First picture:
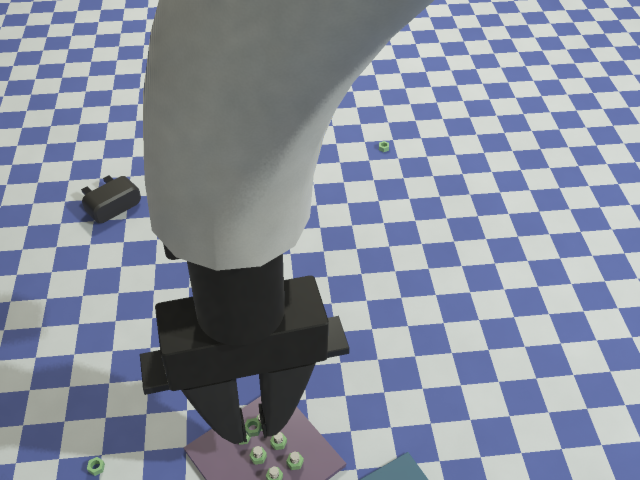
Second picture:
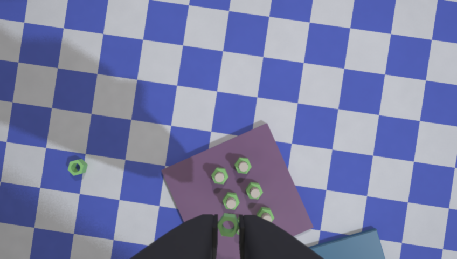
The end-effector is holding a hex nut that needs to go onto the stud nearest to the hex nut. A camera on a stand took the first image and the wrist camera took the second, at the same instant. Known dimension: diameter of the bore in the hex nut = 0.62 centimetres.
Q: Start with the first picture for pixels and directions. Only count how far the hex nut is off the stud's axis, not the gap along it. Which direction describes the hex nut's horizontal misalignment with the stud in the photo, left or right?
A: Left

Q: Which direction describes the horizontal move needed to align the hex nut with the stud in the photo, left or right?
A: Right

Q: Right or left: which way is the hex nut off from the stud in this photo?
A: It's off to the left.
